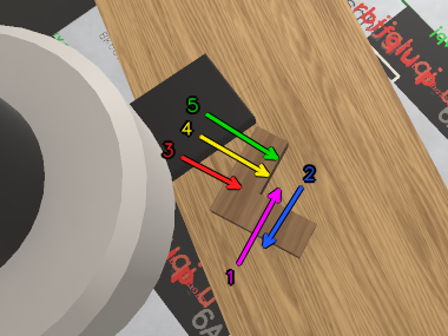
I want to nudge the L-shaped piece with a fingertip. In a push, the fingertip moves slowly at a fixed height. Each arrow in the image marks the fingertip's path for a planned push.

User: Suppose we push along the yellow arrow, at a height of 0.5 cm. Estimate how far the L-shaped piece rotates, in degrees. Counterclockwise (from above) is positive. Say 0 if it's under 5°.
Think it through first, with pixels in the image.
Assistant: The push goes from (201, 136) to (267, 174).
In the image, it goes mostly right.
The center of mass is at (261, 196).
The push's line passes above the center of mass.
Pushing right, above the center of mass, turns it clockwise.
Answer: -29
